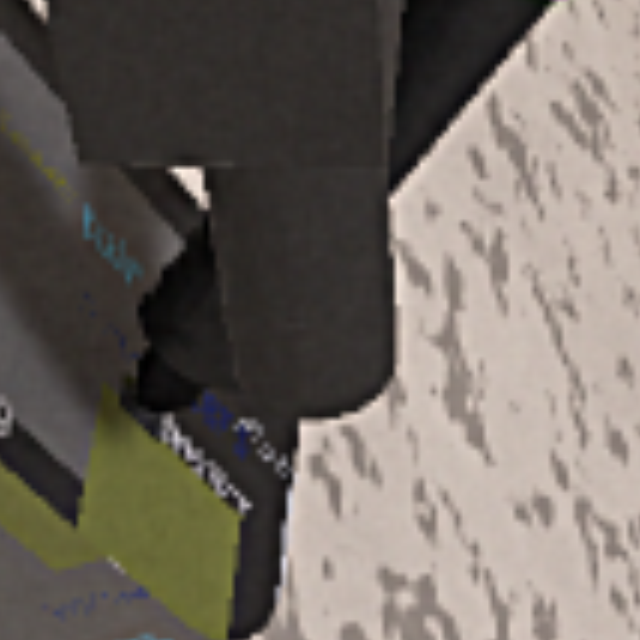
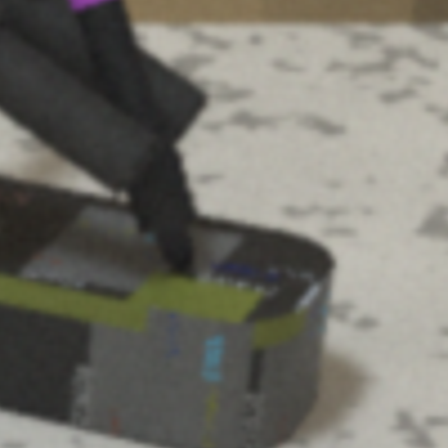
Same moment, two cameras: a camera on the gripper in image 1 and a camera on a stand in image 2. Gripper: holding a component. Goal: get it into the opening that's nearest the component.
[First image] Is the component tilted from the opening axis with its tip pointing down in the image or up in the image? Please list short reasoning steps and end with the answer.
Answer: Tip at (149, 404)
30 mm back along its center line: (378, 118)
If it were straight, that would be at (525, 285)
The difference has a component of 199.9 px up in the image
At about 15.51 px/mm, that's 199.9 / 15.51 = 12.9 mm
Its rear end leans asin(12.9 / 30) = 25° that way, so its tip points down in the image
So: Down

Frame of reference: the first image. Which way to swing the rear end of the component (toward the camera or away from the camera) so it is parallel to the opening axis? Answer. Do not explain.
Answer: Away

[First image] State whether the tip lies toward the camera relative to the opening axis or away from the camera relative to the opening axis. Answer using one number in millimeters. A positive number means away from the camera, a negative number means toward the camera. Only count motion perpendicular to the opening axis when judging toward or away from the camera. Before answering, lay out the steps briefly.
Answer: The first image: tip at (149, 404), opening at (142, 407)
The second image: tip at (183, 269), opening at (184, 273)
Let g be the gap along the axis, d the offset away from the first image's camera, and s the offset downward in the first image
s ≈ -0.1 mm
In the first image it looks 0.6 mm out along the axis: 0.85 g + 0.52 d = 0.6
In the second image it looks -0.1 mm across the axis (right is positive): 0.89 d + 0.45 s = -0.1
Solving: g = 0.7 mm, d = -0.1 mm
So: -0.1
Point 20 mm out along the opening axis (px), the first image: (383, 331)
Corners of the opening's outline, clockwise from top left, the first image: (124, 369), (165, 409), (159, 445), (118, 405)
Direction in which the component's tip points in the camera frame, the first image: [-0.57, 0.66, 0.48]
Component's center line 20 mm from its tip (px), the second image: (145, 149)
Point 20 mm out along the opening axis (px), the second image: (196, 156)
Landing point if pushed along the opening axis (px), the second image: (183, 273)
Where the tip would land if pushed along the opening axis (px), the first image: (141, 406)
